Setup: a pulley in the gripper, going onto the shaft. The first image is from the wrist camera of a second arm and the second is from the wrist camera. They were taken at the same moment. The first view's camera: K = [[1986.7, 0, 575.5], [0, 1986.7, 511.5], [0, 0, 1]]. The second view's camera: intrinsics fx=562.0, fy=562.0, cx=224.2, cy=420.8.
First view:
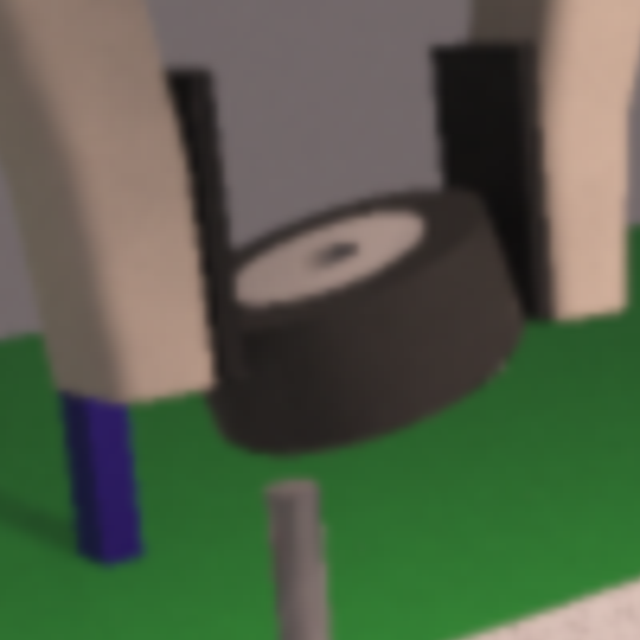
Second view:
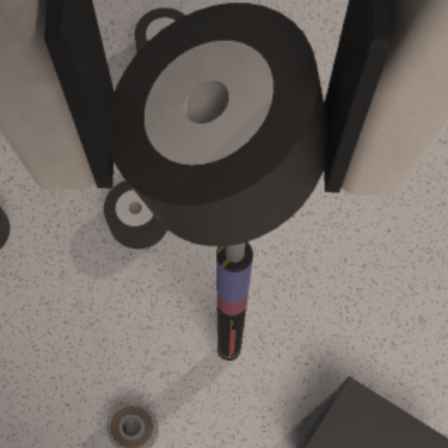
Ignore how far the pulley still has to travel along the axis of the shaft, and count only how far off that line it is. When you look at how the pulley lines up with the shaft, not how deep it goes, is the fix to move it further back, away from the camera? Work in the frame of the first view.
Yes
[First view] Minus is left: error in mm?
8.5 mm
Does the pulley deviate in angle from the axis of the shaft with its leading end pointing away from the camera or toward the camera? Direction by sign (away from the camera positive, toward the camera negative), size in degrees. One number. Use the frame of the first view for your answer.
9
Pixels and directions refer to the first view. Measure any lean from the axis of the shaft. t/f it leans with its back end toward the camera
true
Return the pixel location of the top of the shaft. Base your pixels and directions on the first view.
(291, 487)
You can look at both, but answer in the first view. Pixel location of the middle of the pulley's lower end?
(372, 380)
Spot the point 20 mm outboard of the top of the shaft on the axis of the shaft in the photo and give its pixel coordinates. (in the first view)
(275, 292)
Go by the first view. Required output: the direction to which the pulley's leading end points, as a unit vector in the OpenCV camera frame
[0.29, 0.85, 0.44]
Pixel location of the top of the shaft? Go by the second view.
(243, 109)
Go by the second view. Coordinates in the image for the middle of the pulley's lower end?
(233, 158)
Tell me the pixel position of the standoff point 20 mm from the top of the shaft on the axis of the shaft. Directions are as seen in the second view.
(248, 14)
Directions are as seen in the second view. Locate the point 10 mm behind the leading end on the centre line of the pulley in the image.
(212, 114)
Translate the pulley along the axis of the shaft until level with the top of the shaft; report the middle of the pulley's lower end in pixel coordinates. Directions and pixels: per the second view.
(231, 208)
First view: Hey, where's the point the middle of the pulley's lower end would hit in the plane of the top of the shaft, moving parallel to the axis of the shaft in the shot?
(383, 530)
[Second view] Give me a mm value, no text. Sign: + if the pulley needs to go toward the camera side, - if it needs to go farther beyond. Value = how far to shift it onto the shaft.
-19.8
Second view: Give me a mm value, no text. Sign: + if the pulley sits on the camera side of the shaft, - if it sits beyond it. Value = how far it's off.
19.8
